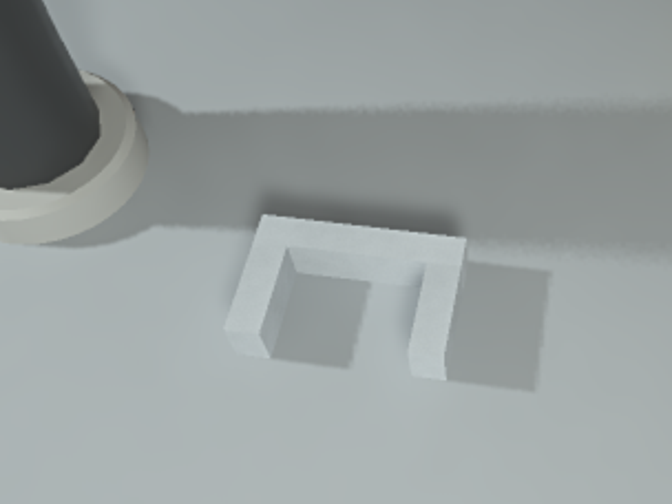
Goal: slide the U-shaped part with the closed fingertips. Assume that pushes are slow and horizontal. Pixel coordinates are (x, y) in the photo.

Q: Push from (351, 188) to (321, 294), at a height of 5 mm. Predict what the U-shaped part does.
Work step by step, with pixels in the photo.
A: In the photo, it goes mostly down.
The center of mass is at (356, 281). Projected to the push's height, it's at (358, 288).
The push's line passes left of the center of mass.
Pushing down, left of the center of mass, turns it counterclockwise.
Answer: It slides, and turns counterclockwise by about 30° (seen from above).
